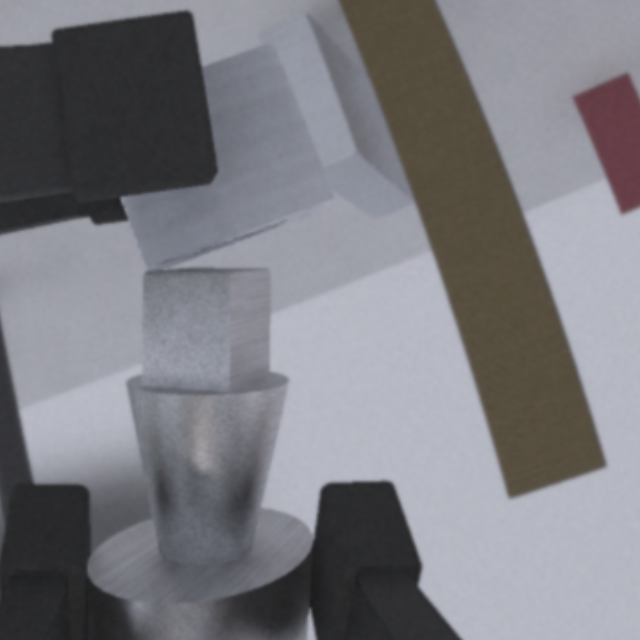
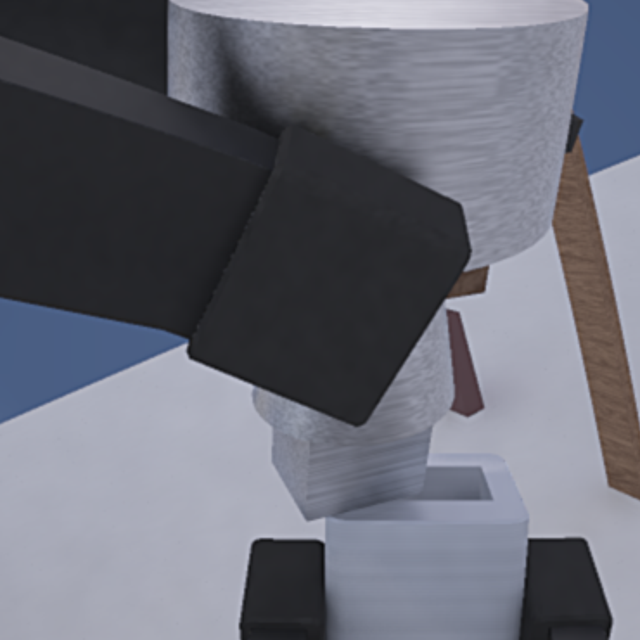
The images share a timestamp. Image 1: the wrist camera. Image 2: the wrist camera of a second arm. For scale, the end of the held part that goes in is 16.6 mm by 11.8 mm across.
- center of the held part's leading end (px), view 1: [209, 269]
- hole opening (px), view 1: [239, 239]
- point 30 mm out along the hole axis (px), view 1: [309, 435]
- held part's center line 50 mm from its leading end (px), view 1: [203, 627]
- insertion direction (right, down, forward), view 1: [-0.34, -0.94, 0.06]
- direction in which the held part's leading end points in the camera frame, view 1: [0.00, -1.00, -0.03]
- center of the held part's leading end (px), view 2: [345, 480]
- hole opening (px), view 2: [422, 482]
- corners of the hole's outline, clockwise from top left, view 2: [357, 466], [481, 466], [493, 500], [357, 500]
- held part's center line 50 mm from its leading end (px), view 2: [380, 117]
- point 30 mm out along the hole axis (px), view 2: [428, 268]
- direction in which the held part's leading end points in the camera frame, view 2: [-0.07, 0.83, 0.55]
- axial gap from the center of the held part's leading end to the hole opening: 3 mm
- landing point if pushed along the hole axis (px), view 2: [345, 499]
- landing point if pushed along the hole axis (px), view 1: [202, 250]
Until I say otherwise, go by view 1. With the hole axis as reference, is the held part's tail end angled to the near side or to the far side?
far side
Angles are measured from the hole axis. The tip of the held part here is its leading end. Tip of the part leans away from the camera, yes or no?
No
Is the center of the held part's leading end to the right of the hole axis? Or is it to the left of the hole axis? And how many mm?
left, 5 mm
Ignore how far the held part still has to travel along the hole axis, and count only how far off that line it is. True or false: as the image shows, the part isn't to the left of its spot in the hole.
False
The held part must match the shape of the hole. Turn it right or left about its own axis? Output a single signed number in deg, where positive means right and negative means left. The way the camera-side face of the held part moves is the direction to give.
25
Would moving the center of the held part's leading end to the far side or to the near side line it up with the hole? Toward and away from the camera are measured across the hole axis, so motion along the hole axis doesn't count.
far side
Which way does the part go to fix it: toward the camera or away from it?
Away from the camera, 11 mm.
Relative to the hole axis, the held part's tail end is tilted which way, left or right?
left
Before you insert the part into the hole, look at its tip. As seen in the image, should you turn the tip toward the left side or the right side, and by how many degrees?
The left side, 20 degrees
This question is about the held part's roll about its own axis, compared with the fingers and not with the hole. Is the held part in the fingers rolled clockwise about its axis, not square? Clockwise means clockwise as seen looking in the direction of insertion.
no
